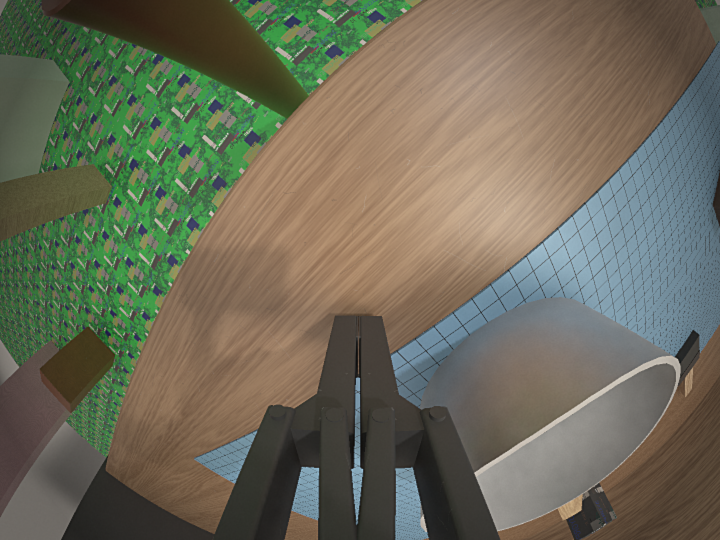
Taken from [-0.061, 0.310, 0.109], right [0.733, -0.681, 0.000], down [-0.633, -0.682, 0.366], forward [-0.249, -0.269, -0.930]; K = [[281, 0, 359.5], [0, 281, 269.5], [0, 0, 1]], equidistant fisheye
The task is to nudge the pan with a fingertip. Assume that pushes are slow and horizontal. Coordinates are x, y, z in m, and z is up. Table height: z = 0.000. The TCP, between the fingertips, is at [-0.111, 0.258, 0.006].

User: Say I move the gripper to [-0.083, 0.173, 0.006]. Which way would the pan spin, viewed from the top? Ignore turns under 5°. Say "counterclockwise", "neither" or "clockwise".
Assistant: neither
